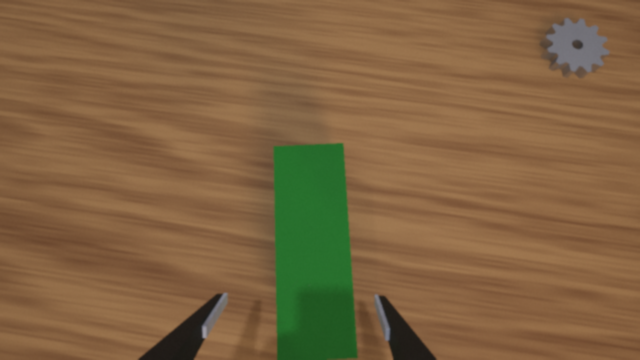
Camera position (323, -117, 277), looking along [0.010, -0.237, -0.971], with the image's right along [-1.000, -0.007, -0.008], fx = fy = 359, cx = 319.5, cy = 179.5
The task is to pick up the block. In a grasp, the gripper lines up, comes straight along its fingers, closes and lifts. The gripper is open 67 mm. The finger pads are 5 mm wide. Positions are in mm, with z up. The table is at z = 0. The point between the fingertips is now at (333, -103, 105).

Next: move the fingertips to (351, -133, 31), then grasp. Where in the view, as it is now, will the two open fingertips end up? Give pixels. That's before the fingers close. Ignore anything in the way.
(232, 242) and (331, 243)

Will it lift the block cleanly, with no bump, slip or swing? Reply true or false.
false

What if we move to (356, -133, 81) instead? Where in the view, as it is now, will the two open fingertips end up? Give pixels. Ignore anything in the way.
(200, 234) and (323, 236)

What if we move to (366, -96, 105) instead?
(153, 311) and (300, 313)
